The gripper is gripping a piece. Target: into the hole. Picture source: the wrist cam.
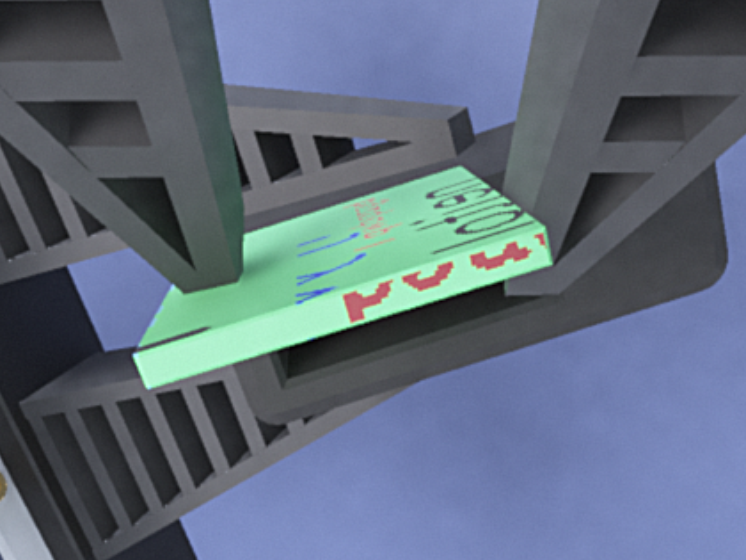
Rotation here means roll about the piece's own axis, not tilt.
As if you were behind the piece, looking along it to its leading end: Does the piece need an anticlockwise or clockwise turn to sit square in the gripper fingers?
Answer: Clockwise

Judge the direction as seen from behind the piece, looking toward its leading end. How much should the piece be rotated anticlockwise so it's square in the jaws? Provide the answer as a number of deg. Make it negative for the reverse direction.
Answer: -16.0

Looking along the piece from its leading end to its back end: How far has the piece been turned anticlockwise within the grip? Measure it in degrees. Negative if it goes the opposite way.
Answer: -16.0

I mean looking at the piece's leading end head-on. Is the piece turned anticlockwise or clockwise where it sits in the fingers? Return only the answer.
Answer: Clockwise
